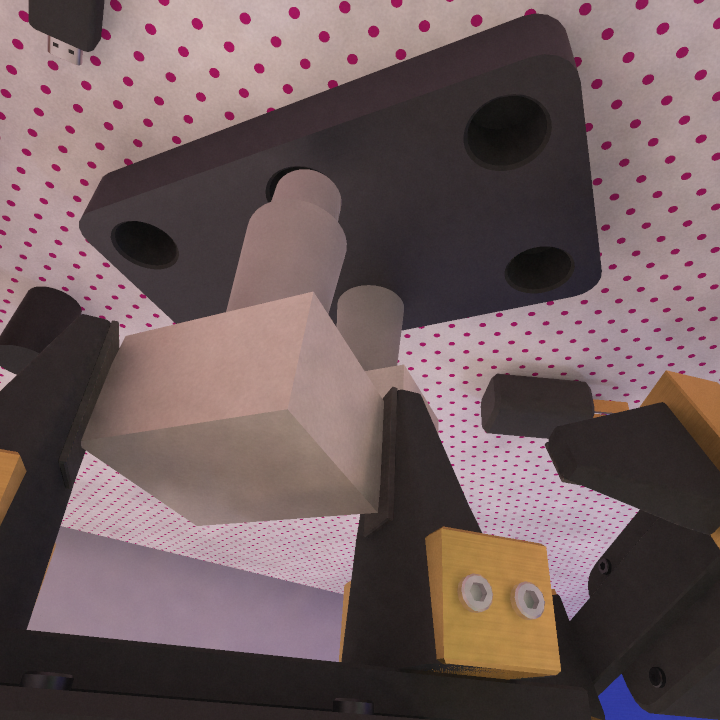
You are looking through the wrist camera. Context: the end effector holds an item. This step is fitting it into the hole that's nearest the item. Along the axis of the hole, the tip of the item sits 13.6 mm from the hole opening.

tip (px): [308, 197]
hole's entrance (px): [302, 197]
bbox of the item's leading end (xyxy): [277, 169, 340, 223]
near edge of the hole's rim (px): [308, 170]
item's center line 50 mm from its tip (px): [267, 349]
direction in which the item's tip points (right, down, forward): [0.10, -0.77, 0.63]
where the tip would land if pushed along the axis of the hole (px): [315, 163]
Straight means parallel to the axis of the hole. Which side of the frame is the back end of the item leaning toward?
Left
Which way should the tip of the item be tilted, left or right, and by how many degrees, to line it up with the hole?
Left, 3 degrees
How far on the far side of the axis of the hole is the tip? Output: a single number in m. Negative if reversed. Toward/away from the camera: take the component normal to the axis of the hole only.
-0.012
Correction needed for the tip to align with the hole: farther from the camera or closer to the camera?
farther
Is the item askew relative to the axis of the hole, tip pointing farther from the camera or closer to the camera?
farther
